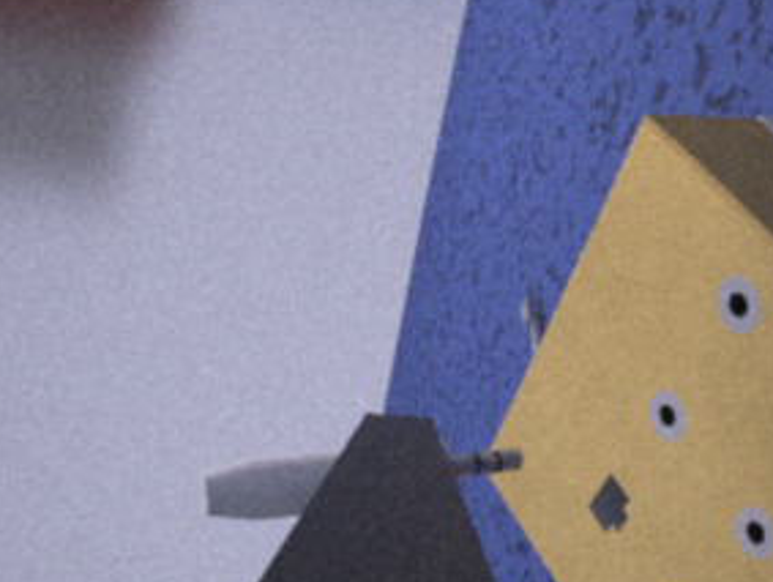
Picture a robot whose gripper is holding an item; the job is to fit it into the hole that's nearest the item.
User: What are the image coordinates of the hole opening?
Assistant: [667, 415]
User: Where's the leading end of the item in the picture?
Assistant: [519, 458]
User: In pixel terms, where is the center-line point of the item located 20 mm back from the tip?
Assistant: [403, 472]
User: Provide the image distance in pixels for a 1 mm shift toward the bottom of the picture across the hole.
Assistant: 5.6
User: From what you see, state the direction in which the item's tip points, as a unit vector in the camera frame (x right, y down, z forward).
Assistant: [0.90, -0.08, 0.44]
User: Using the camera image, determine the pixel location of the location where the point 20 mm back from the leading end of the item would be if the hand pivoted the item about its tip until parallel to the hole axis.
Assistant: [408, 490]
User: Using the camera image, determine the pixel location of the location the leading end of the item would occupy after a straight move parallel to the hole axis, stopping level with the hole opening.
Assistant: [667, 415]
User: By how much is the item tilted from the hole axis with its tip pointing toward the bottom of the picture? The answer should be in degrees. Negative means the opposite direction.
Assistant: 7.7
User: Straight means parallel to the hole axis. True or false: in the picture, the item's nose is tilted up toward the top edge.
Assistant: False
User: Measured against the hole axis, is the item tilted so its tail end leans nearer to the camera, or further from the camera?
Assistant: further
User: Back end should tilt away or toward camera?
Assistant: toward
